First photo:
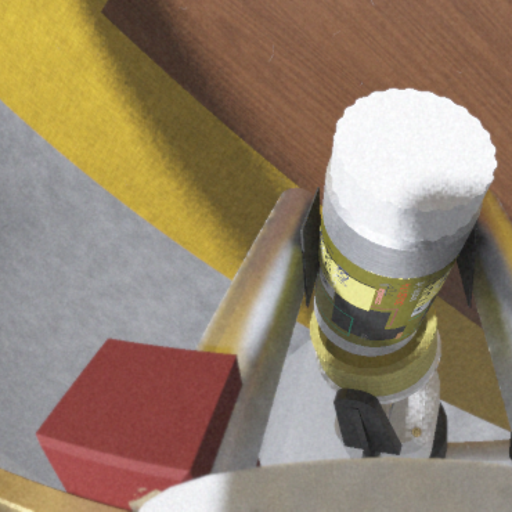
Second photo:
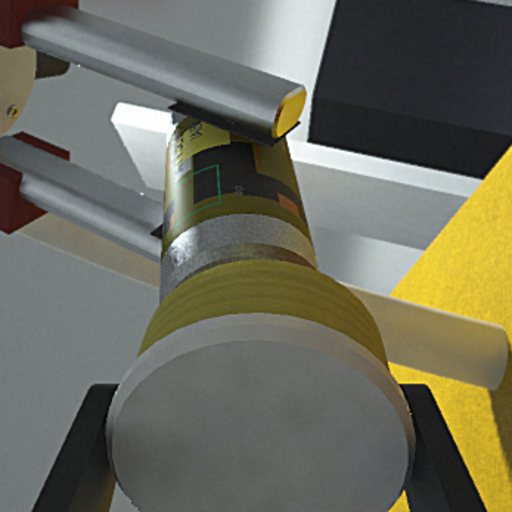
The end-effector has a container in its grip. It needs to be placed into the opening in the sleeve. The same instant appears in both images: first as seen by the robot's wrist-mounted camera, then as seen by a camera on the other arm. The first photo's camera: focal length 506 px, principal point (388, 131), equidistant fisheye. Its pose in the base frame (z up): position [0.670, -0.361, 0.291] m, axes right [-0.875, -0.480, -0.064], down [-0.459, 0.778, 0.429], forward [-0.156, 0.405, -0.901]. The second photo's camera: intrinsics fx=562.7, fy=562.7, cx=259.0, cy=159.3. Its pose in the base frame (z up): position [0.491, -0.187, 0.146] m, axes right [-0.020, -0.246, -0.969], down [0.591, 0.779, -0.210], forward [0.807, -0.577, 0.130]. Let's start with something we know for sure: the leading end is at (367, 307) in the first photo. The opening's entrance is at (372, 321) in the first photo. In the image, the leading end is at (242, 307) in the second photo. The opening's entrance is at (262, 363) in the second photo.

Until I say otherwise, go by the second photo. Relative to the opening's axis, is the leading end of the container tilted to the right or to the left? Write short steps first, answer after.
Leading end at (242, 307)
50 mm back along its center line: (230, 176)
If it were straight, that would be at (252, 214)
The difference has a component of 24.2 px to the left
At about 3.17 px/mm, that's 24.2 / 3.17 = 7.6 mm
Its tail end leans asin(7.6 / 50) = 9° that way, so its leading end points to the right
=> Right

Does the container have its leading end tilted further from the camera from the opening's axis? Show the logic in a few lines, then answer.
Leading end at (242, 307)
50 mm back along its center line: (230, 176)
If it were straight, that would be at (252, 214)
The difference has a component of 38.6 px nearer to the camera
At about 2.89 px/mm, that's 38.6 / 2.89 = 13.4 mm
Its tail end leans asin(13.4 / 50) = 16° that way, so its leading end points further from the camera
=> Yes

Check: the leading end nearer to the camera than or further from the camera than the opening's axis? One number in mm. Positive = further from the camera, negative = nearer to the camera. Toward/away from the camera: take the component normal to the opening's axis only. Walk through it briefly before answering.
The second photo: leading end at (242, 307), opening at (262, 363)
The first photo: leading end at (367, 307), opening at (372, 321)
Let g be the gap along the axis, d the offset away from the second photo's camera, and s the offset to the right in the second photo
s ≈ -5.4 mm
In the second photo it looks 12.2 mm out along the axis: 0.65 g - 0.76 d - 0.02 s = 12.2
In the first photo it looks -0.6 mm across the axis (right is positive): -0.95 d + 0.32 s = -0.6
Solving: g = 17.2 mm, d = -1.2 mm
=> -1.2
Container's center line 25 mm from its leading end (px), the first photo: (377, 276)
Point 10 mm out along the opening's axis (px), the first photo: (369, 306)
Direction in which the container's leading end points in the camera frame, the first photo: [-0.16, 0.69, 0.70]
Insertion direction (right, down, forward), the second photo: [-0.03, 0.36, -0.93]
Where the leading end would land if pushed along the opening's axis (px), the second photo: (237, 356)
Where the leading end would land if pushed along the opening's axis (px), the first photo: (373, 332)

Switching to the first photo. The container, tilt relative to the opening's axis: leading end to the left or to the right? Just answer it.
Left

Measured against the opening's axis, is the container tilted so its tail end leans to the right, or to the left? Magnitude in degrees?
Right, 12°
